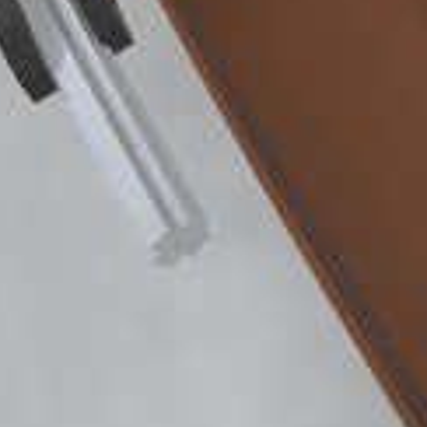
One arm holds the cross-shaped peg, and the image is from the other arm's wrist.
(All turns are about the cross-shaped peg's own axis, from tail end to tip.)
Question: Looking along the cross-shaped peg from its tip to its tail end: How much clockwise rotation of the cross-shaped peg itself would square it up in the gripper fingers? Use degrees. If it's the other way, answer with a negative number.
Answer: +28
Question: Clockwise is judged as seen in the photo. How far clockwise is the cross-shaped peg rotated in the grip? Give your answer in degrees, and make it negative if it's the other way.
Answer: -28
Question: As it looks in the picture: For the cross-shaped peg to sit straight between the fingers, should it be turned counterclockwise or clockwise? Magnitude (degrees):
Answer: Clockwise, 28°
